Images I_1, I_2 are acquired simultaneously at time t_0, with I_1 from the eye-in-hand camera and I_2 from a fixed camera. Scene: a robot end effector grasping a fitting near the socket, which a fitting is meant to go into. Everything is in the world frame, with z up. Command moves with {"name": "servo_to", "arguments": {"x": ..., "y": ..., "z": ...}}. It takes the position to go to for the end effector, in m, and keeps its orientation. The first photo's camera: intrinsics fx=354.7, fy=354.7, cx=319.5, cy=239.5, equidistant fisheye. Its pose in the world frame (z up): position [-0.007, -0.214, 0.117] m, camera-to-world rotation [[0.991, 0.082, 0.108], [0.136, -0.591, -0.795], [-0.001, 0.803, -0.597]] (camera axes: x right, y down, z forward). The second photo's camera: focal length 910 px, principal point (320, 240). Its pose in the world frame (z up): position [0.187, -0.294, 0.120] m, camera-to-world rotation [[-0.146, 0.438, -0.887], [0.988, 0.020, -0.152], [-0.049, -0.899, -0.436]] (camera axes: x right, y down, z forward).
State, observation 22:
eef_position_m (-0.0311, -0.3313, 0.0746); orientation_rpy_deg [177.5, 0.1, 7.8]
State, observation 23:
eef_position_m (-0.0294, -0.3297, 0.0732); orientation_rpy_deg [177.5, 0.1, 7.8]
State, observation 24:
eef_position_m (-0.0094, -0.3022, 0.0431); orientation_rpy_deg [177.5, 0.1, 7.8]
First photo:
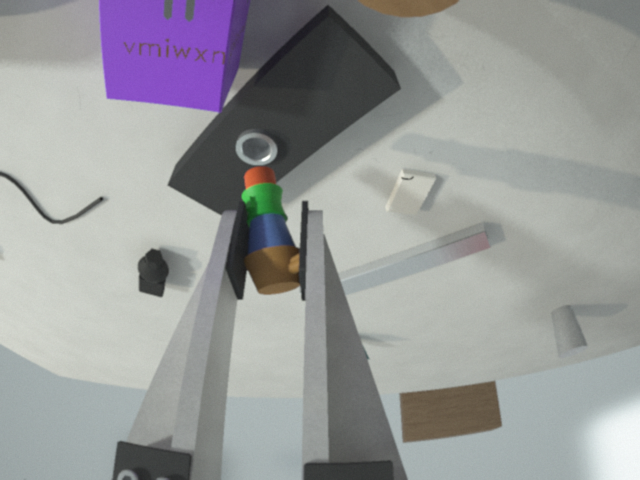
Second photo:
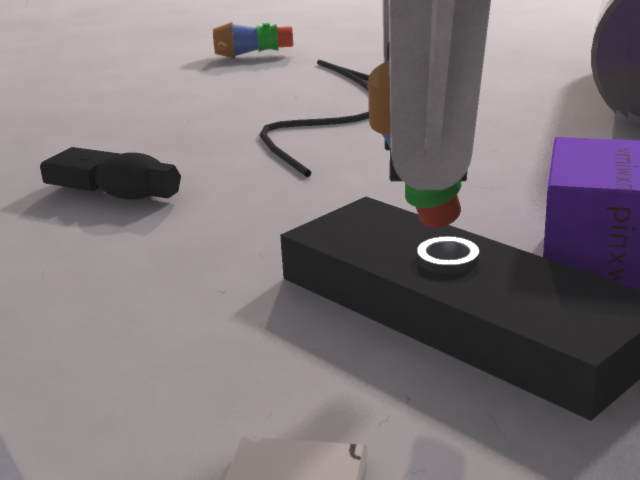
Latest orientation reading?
[177.5, 0.1, 7.8]
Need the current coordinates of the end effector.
(-0.0094, -0.3022, 0.0431)
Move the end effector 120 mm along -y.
{"name": "servo_to", "arguments": {"x": -0.0094, "y": -0.4222, "z": 0.0431}}
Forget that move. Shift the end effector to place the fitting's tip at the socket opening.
{"name": "servo_to", "arguments": {"x": -0.0119, "y": -0.3003, "z": 0.0321}}
